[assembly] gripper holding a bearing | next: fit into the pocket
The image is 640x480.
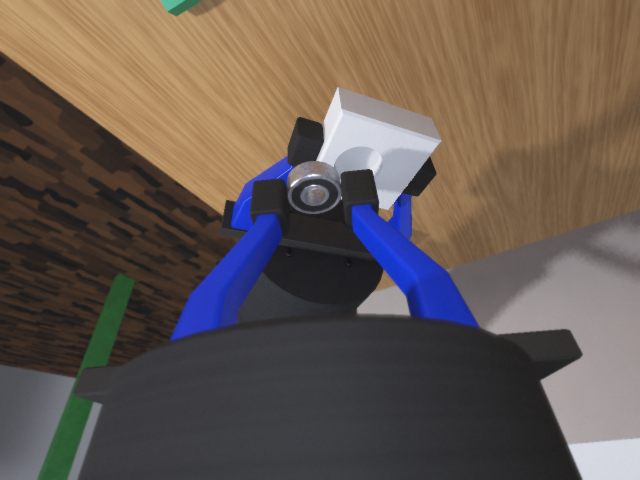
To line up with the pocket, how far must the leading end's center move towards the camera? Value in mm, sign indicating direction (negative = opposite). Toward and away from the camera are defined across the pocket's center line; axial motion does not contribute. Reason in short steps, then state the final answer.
Leading end at [313, 182], pocket at [358, 166]
Gap along the axis ≈ 15.1 mm
Pushed straight in, it lands at [312, 155]
Its miss has a component of 17.4 px nearer to the camera
Scale that way ≈ 2.0 px/mm
Offset = 17.4 / 2.0 = 8.7 mm
Answer: -8.7
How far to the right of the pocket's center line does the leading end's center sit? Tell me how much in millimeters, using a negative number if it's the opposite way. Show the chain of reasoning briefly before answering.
Leading end at [313, 182], pocket at [358, 166]
Gap along the axis ≈ 15.1 mm
Pushed straight in, it lands at [312, 155]
Its miss has a component of 44.4 px to the left
Scale that way ≈ 2.54 px/mm
Offset = 44.4 / 2.54 = 17.5 mm
Answer: -17.5
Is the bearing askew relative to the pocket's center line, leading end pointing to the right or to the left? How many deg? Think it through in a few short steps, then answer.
Leading end at [313, 182]
10 mm back along its center line: [315, 202]
If it were straight, that would be at [314, 202]
The difference has a component of 1.3 px to the right
At about 2.94 px/mm, that's 1.3 / 2.94 = 0.4 mm
Its back end leans asin(0.4 / 10) = 2° that way, so its leading end points to the left
Answer: left, 2°
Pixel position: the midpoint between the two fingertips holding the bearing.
[314, 188]
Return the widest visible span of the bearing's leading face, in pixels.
53 px
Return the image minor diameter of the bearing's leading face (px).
39 px
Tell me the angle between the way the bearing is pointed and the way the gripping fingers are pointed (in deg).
3°
